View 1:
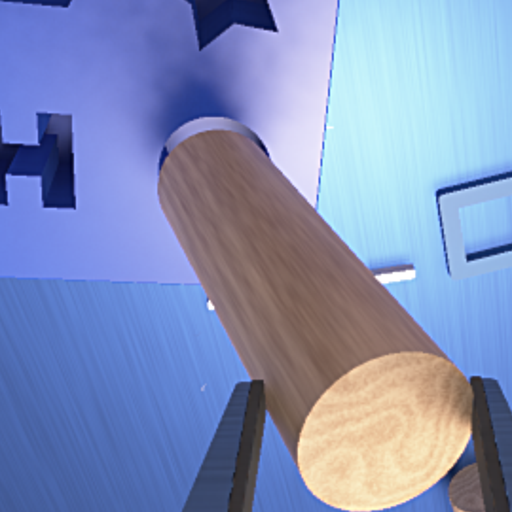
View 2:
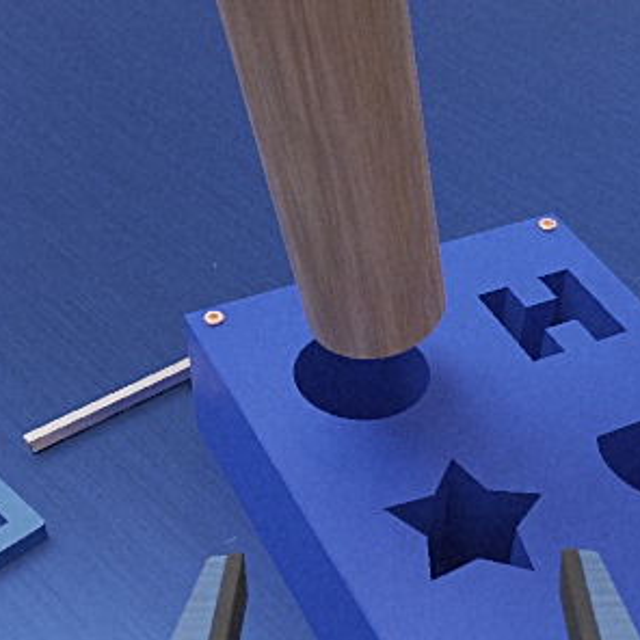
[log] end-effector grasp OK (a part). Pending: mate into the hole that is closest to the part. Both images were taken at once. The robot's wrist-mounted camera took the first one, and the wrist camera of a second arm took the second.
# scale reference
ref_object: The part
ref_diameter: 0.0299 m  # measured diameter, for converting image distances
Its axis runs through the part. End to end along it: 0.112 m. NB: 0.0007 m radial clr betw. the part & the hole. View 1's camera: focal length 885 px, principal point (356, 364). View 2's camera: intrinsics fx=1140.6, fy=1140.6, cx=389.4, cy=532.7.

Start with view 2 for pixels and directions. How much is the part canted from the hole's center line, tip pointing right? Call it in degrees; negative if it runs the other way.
10

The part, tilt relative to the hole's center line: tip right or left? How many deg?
right, 10°

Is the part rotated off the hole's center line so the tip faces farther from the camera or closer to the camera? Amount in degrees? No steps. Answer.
farther, 7°

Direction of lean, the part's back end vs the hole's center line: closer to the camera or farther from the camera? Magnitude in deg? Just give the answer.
closer, 7°

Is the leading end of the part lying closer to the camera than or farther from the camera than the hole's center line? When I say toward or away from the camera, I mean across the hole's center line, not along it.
closer

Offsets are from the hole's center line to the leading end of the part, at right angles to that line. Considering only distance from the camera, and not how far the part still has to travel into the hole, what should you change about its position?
Move it farther from the camera
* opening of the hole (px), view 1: (216, 172)
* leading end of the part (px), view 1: (216, 187)
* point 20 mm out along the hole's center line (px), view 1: (217, 199)
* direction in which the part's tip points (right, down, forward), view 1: [-0.36, -0.50, 0.78]
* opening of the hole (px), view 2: (361, 371)
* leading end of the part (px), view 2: (375, 304)
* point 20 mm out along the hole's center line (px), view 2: (364, 302)
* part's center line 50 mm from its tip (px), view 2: (334, 103)
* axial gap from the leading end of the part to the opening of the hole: 22 mm
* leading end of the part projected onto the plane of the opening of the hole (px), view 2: (372, 382)
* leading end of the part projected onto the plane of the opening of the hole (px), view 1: (214, 157)

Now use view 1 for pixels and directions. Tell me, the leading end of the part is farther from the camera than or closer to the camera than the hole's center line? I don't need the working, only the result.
closer

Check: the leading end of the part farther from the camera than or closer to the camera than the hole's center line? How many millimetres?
closer, 4 mm
